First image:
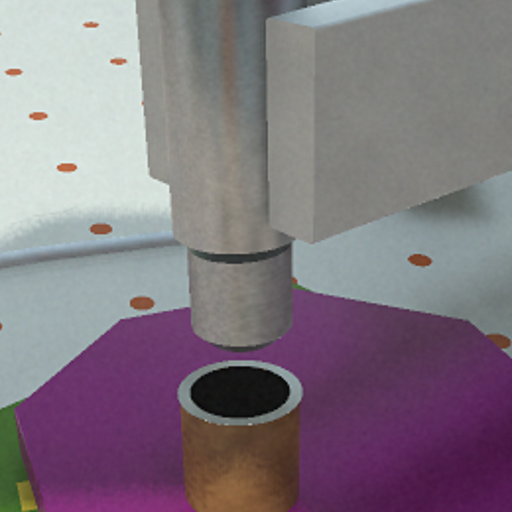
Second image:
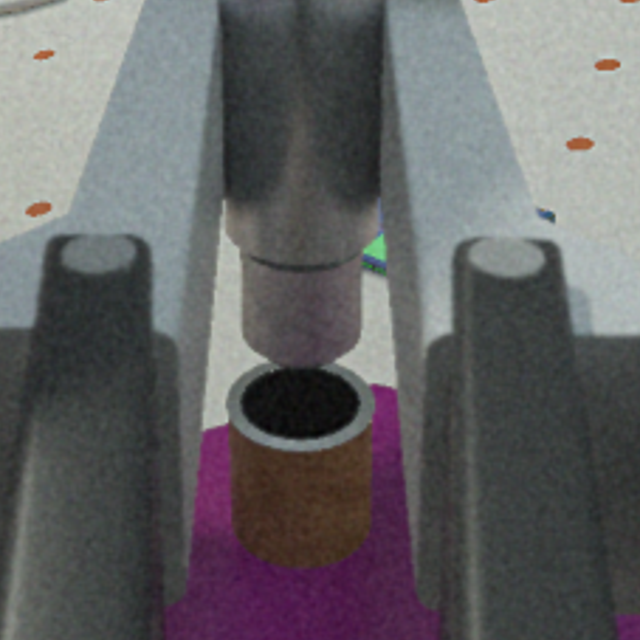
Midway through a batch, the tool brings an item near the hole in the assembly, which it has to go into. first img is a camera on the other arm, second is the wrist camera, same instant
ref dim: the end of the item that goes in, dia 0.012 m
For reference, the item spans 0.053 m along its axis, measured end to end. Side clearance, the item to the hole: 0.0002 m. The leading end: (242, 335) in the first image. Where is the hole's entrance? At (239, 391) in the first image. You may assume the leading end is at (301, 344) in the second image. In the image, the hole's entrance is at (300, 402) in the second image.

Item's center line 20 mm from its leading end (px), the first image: (237, 175)
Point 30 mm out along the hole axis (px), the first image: (234, 156)
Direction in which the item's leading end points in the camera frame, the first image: [0.08, 0.84, 0.54]
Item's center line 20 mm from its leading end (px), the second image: (301, 169)
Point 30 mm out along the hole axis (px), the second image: (298, 144)
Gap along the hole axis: 8 mm
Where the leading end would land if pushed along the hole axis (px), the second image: (301, 406)
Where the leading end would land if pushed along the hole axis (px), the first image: (243, 388)
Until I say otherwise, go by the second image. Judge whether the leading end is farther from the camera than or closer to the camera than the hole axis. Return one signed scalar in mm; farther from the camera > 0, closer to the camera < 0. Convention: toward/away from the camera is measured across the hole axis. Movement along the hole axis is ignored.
-1
